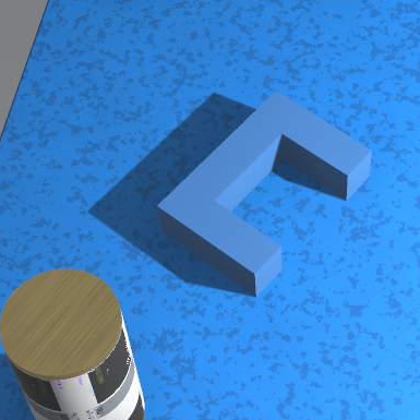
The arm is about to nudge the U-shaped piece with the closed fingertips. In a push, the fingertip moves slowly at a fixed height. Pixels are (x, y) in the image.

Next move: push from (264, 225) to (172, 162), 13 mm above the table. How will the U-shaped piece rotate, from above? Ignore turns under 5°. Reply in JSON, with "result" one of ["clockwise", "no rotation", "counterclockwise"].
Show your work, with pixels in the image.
In the image, it goes mostly left.
The center of mass is at (256, 184).
The push's line passes below the center of mass.
Pushing left, below the center of mass, turns it clockwise.
Answer: {"result": "clockwise"}
